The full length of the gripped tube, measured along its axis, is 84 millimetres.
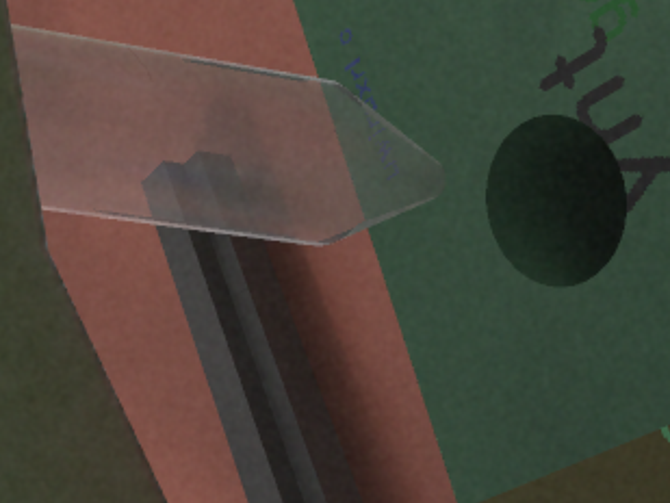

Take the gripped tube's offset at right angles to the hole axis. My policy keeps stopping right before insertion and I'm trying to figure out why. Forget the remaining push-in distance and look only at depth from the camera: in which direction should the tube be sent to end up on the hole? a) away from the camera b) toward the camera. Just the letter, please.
b
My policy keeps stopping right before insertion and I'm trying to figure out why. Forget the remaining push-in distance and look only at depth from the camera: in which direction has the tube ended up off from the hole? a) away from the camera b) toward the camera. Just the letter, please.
a
